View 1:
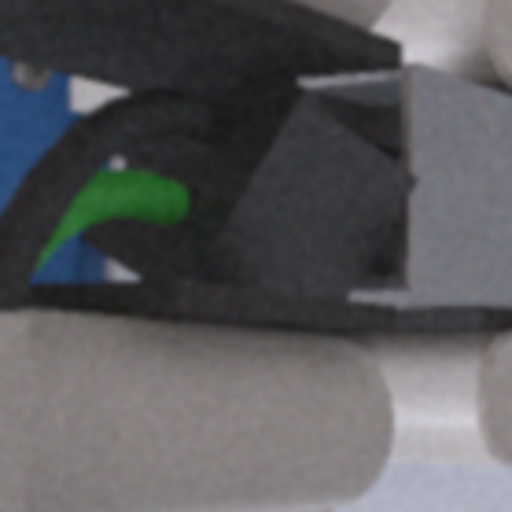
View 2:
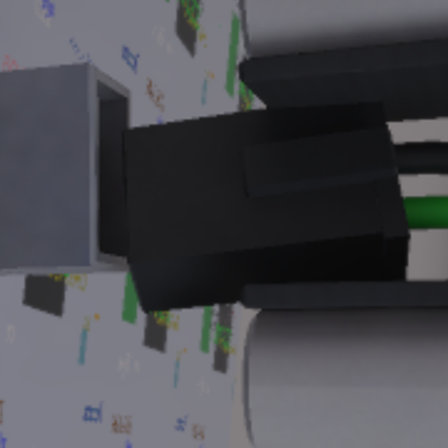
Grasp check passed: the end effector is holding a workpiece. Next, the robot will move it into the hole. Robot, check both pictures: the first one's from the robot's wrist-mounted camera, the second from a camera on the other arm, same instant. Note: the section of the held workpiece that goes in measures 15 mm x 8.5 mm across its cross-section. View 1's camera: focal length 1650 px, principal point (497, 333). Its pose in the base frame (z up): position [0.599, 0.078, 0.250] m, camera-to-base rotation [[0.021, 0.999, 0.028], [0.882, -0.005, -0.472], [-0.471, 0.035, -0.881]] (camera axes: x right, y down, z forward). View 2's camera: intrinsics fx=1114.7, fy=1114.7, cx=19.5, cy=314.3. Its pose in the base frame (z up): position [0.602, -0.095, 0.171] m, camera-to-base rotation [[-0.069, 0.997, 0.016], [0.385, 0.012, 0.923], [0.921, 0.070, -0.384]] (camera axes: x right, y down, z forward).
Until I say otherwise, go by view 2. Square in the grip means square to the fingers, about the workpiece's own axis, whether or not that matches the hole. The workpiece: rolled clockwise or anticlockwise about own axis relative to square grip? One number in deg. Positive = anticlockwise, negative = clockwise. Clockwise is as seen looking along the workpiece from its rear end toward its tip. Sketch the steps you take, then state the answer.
Across its tip, its midline runs from (128, 157) to (134, 289)
Square in the fingers, that would run from (122, 141) to (140, 301)
So it's rolled about 30° clockwise
Answer: -30
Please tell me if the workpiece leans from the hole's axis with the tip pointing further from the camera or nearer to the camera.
nearer
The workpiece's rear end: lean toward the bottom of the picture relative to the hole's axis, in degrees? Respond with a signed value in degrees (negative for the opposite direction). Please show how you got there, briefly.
Tip at (131, 221)
20 mm back along its center line: (354, 191)
If it were straight, that would be at (355, 210)
The difference has a component of 18.2 px toward the top of the picture
At about 11.51 px/mm, that's 18.2 / 11.51 = 1.6 mm
Its rear end leans asin(1.6 / 20) = 5° that way, so its tip points toward the bottom of the picture
Answer: -5
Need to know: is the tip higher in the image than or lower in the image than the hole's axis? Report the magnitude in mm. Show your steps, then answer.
Tip at (131, 221), hole at (113, 172)
Gap along the axis ≈ 1.8 mm
Pushed straight in, it lands at (112, 222)
Its miss has a component of 49.8 px toward the bottom of the picture
Scale that way ≈ 10.75 px/mm
Offset = 49.8 / 10.75 = 4.6 mm
Answer: 4.6 mm lower
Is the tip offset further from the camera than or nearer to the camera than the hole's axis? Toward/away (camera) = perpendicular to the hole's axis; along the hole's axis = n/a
nearer
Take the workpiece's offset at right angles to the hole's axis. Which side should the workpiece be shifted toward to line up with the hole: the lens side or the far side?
the far side
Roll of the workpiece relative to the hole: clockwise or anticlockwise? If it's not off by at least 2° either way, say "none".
clockwise
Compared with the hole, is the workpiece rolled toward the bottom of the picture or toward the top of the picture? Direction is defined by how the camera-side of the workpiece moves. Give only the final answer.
up
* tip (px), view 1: (330, 236)
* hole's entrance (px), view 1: (351, 179)
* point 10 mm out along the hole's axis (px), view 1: (278, 162)
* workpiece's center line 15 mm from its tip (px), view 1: (246, 192)
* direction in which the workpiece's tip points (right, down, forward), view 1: [0.30, 0.15, 0.94]
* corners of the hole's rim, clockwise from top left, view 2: (97, 79), (127, 98), (128, 258), (98, 252)
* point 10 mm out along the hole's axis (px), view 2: (219, 165)
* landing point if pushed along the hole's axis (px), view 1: (343, 238)
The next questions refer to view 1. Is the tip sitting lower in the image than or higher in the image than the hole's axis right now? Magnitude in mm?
4.8 mm lower
